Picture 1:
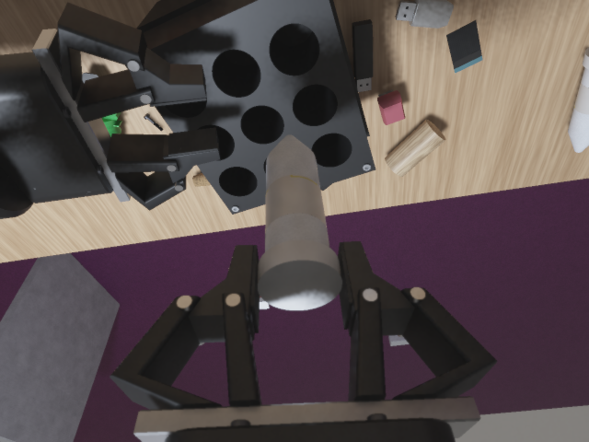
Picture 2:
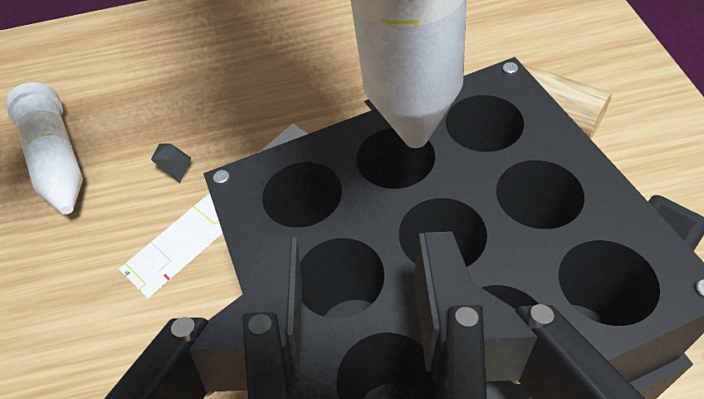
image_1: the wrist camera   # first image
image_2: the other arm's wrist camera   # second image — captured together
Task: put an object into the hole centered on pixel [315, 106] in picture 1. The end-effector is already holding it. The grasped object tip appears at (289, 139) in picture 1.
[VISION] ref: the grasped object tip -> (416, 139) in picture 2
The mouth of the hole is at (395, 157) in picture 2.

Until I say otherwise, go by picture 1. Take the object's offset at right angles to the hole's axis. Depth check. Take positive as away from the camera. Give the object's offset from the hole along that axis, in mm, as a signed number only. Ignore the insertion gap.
+4
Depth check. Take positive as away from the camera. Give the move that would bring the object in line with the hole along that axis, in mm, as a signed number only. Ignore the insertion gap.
-4
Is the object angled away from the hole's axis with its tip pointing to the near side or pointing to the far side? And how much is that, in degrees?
Far side, 1°
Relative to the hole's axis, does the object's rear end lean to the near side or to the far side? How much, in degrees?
Near side, 1°
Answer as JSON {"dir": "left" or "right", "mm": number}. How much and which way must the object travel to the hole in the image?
{"dir": "right", "mm": 16}
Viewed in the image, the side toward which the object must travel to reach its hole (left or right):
Right
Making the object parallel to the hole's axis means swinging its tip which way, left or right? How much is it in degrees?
Right, 1°
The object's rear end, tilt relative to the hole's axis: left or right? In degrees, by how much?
Right, 1°
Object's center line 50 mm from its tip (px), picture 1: (293, 199)
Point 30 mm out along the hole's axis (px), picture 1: (319, 134)
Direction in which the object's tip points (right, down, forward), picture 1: [-0.05, -0.70, 0.72]
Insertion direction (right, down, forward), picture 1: [-0.04, -0.71, 0.70]
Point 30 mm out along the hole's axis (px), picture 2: (391, 92)
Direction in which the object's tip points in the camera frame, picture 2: [0.13, 0.59, 0.80]
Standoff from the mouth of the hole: 26 mm
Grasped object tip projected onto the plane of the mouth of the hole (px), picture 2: (417, 193)
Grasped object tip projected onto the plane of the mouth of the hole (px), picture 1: (288, 115)
